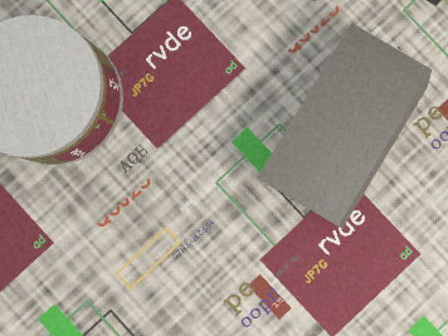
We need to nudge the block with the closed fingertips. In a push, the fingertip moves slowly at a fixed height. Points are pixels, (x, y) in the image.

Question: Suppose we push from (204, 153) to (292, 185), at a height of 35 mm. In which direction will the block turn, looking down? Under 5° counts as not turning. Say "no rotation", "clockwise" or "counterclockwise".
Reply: counterclockwise
